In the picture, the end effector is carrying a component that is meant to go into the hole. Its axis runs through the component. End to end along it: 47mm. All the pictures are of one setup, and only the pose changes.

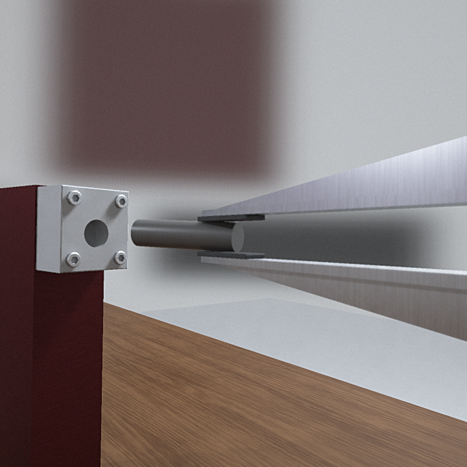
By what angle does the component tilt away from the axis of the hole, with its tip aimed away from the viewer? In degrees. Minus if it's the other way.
-14

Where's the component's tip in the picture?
[139, 232]

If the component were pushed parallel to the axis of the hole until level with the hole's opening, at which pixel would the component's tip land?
[106, 231]

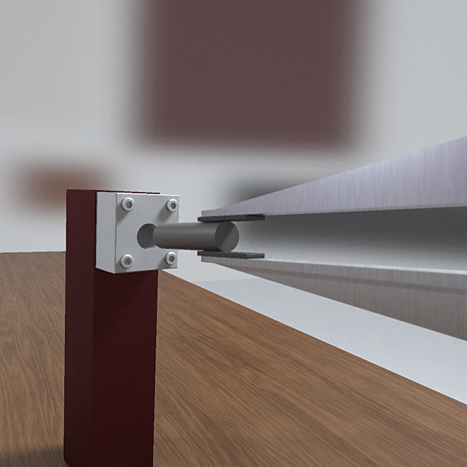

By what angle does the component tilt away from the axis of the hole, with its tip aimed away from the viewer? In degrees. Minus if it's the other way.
3

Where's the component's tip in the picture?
[164, 236]

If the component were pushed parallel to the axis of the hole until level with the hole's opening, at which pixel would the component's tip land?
[145, 233]

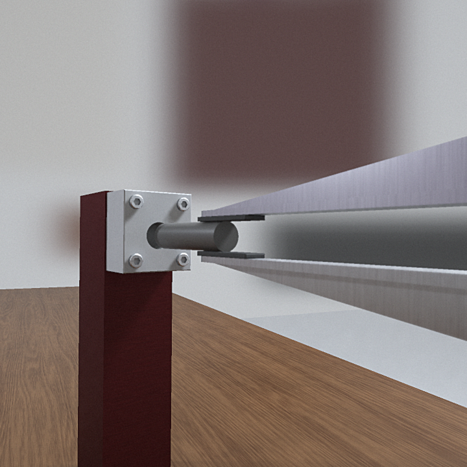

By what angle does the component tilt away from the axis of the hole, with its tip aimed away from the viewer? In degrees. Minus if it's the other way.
0

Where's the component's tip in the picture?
[165, 235]

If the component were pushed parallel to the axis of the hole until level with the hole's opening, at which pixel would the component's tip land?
[158, 235]

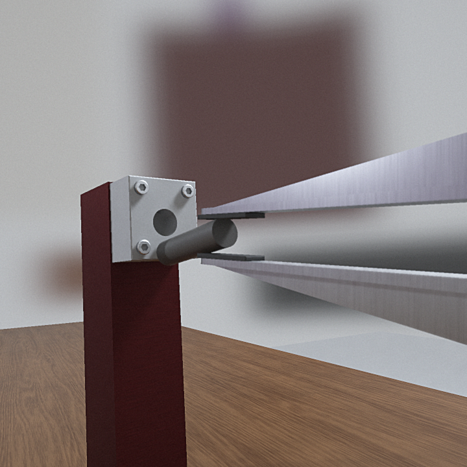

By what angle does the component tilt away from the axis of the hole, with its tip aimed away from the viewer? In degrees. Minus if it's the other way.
2

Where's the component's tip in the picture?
[168, 253]

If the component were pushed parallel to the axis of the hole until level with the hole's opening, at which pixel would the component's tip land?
[166, 253]

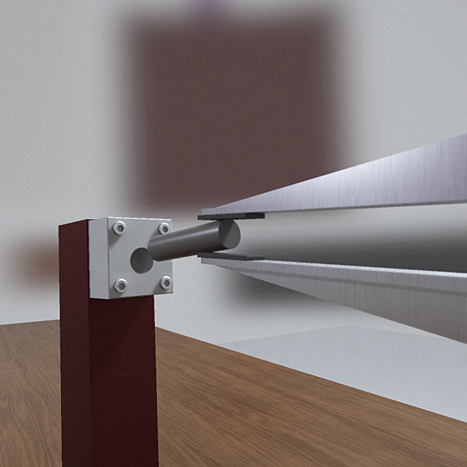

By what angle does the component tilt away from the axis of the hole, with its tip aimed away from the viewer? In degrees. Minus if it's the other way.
-3

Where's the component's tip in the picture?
[158, 248]

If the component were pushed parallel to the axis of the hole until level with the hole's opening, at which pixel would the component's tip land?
[138, 250]

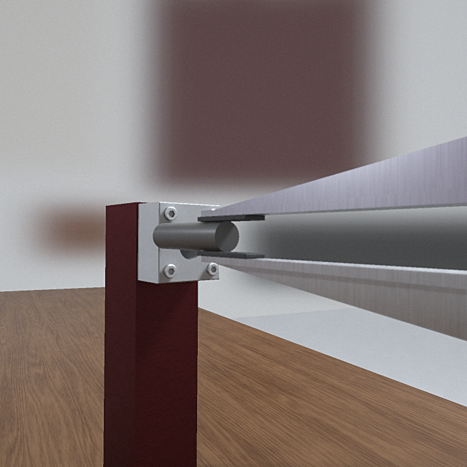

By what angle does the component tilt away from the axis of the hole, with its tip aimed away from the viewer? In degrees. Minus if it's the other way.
0

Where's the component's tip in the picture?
[164, 236]

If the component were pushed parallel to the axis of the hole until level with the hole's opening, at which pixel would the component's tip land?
[161, 236]

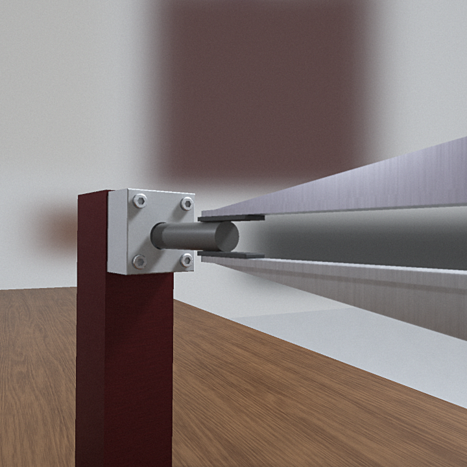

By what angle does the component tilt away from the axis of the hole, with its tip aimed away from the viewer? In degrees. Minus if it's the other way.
0

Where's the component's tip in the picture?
[164, 236]

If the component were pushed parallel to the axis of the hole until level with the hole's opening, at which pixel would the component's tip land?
[162, 236]

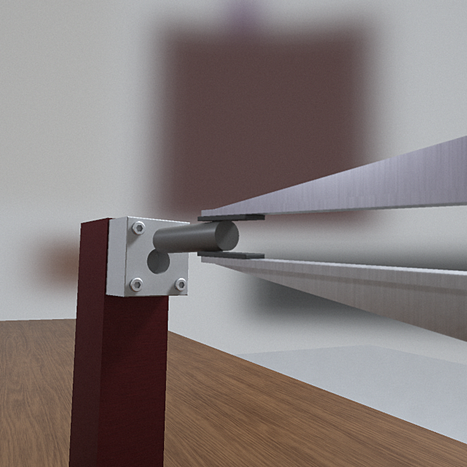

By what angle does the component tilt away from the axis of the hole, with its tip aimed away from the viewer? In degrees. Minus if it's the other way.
0

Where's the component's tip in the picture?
[164, 240]

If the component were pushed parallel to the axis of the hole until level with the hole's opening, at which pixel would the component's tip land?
[147, 242]
